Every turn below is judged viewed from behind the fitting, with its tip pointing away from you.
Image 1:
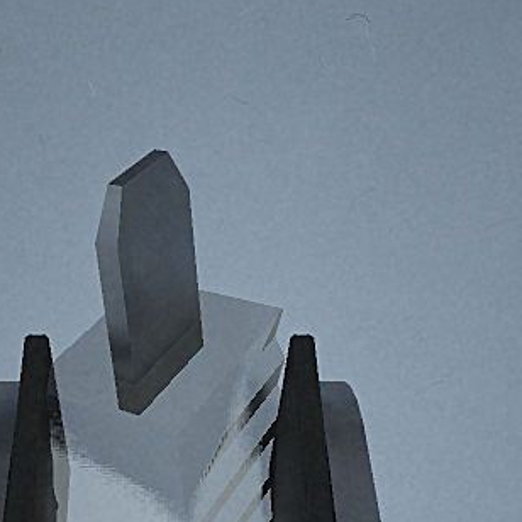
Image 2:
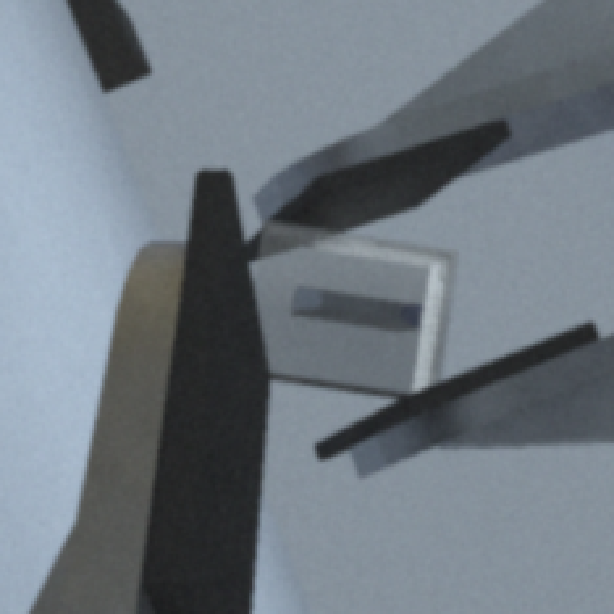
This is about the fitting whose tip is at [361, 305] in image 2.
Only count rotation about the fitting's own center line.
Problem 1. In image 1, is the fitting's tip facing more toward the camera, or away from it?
toward
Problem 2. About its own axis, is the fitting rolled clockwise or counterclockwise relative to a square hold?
counterclockwise
